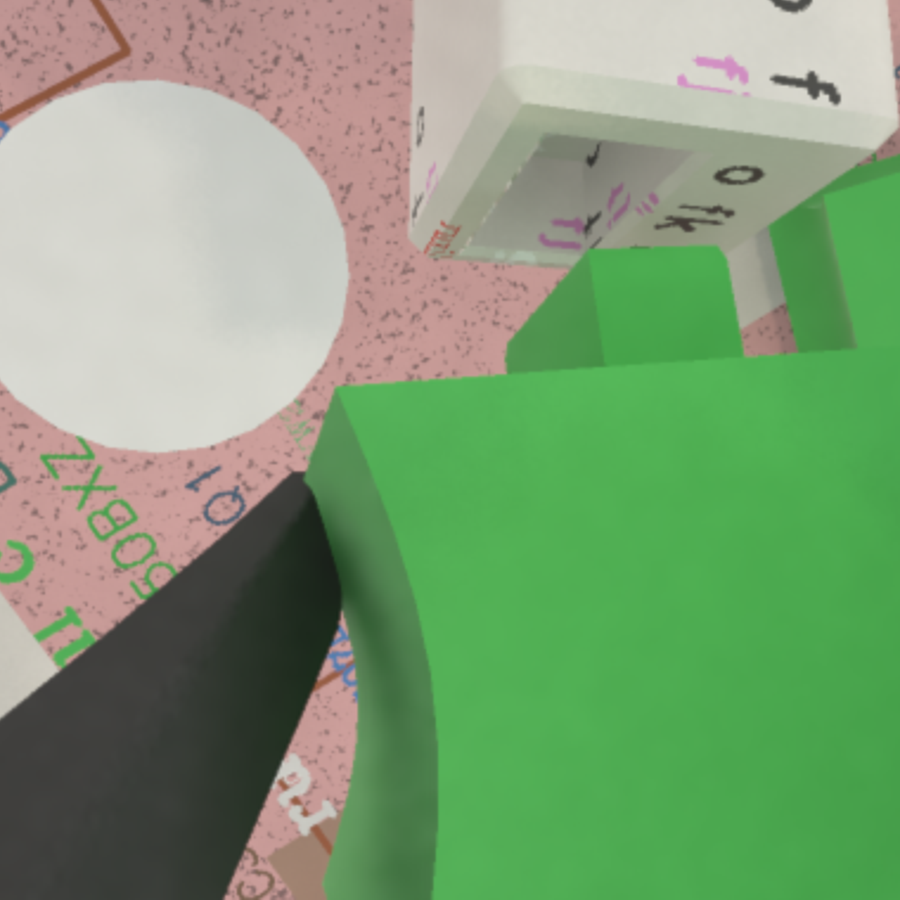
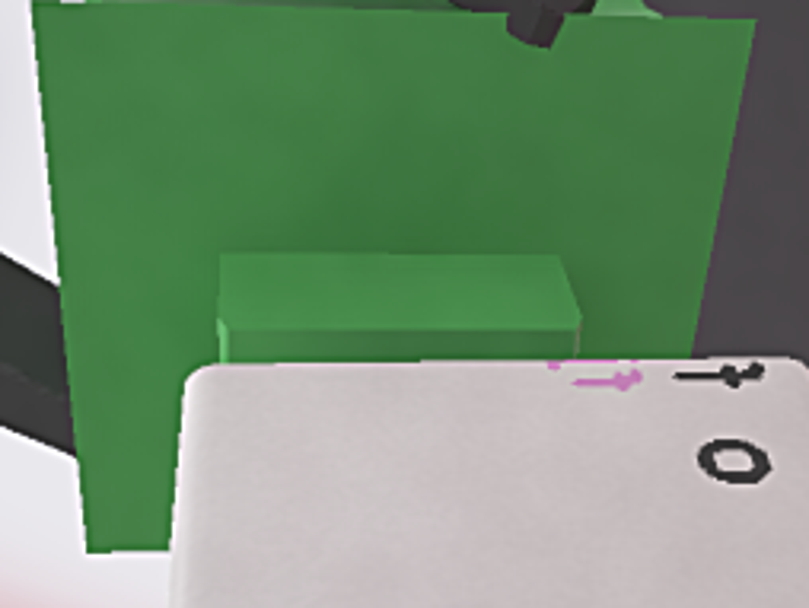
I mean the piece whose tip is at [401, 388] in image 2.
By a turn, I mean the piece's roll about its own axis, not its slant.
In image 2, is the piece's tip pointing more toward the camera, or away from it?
Toward

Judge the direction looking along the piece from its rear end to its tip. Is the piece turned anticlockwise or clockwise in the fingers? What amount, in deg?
Clockwise, 17°

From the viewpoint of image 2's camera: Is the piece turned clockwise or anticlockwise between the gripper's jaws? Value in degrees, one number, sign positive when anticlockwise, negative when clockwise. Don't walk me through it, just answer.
17

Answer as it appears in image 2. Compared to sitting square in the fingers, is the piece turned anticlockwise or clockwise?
Anticlockwise
